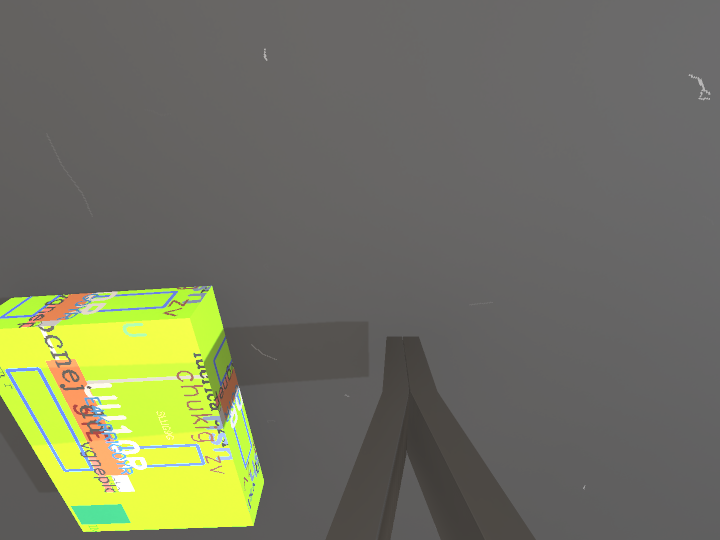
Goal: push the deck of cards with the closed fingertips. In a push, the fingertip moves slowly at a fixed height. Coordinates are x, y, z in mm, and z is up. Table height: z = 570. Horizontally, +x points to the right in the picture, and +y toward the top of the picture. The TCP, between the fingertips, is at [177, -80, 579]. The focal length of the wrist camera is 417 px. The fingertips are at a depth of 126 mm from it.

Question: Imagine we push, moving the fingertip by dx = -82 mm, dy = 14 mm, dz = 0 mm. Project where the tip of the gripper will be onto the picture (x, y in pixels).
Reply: [120, 325]

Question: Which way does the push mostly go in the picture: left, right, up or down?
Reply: left

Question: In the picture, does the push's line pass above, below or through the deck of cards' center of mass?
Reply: Above it

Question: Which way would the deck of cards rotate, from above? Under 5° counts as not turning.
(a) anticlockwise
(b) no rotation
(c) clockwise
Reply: a
